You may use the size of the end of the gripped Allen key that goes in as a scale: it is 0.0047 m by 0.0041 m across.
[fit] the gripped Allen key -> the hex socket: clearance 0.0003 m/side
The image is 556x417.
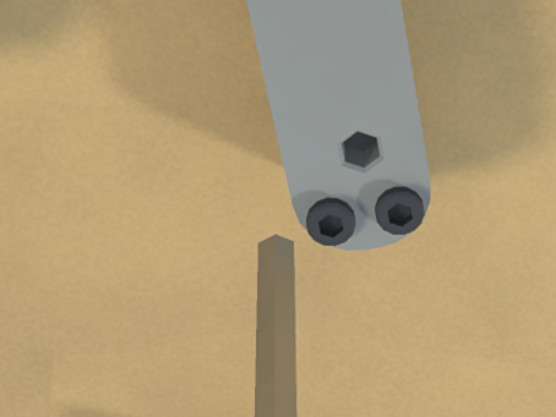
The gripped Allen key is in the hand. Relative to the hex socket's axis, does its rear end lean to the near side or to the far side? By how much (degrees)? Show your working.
Tip at [276, 248]
20 mm back along its center line: [276, 373]
If it were straight, that would be at [267, 346]
The difference has a component of 28.5 px to the far side
At about 8.2 px/mm, that's 28.5 / 8.2 = 3.5 mm
Its rear end leans asin(3.5 / 20) = 10° that way, so its tip points to the near side
So: 10 degrees to the far side

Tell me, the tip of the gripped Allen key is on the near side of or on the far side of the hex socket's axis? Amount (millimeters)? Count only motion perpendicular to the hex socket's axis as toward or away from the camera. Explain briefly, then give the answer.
Tip at [276, 248], hex socket at [360, 151]
Gap along the axis ≈ 21.0 mm
Pushed straight in, it lands at [283, 168]
Its miss has a component of 19.5 px to the far side
Scale that way ≈ 6.91 px/mm
Offset = 19.5 / 6.91 = 2.8 mm
So: 2.8 mm to the far side

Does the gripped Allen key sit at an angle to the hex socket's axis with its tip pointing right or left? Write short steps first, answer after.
Tip at [276, 248]
20 mm back along its center line: [276, 373]
If it were straight, that would be at [267, 346]
The difference has a component of 8.5 px right
At about 9.88 px/mm, that's 8.5 / 9.88 = 0.9 mm
Its rear end leans asin(0.9 / 20) = 3° that way, so its tip points left
So: Left

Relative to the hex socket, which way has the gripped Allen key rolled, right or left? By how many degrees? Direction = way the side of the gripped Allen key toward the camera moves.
9 degrees right

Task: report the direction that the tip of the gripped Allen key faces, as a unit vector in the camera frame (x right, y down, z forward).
[-0.08, -0.58, 0.81]
